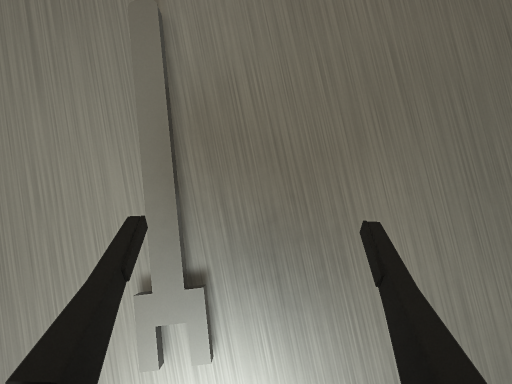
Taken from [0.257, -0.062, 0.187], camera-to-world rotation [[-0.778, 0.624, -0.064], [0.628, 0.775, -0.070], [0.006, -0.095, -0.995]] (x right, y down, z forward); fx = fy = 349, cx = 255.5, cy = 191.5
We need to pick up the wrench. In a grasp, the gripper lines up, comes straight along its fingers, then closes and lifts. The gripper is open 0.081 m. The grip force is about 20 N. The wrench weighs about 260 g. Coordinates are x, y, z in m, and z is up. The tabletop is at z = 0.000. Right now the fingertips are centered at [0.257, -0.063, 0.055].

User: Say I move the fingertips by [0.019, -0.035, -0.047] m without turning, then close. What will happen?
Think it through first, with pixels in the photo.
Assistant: Open fingertips: [103, 192] and [260, 195]
Their height above the table: 0.008 m
Way in: clear.
The fingers overlap it by 0.006 m from their tips.
Width at the pads: 0.016 m
Once gripped, the pads press on it about 10° from head-on.
Weight: about 260 g
Center of mass: [161, 192]
The pads can hold that.
Answer: It's held firmly, and lifts cleanly.
